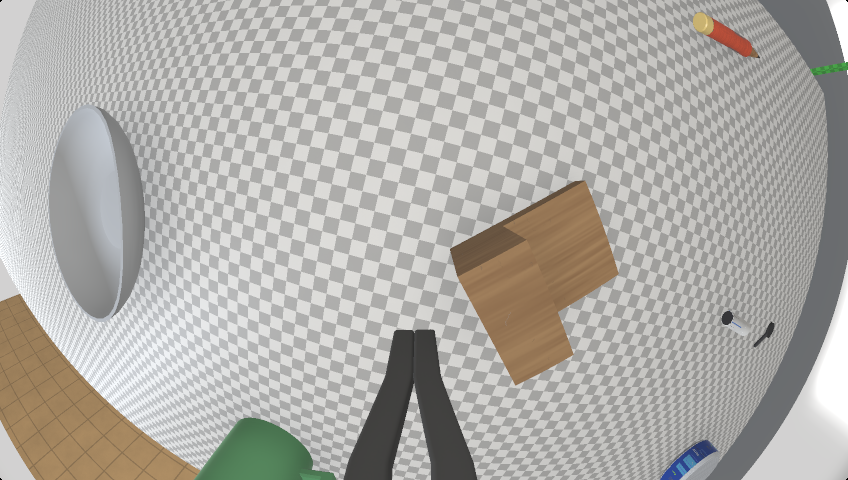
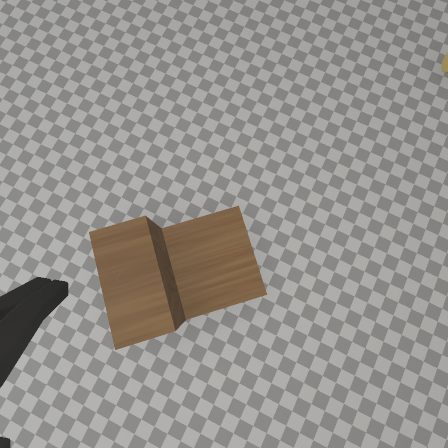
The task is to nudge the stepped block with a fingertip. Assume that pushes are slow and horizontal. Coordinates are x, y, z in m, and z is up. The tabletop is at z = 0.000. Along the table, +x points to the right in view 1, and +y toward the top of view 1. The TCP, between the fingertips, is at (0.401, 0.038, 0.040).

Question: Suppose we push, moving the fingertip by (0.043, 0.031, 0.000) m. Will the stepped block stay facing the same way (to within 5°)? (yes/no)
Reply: no
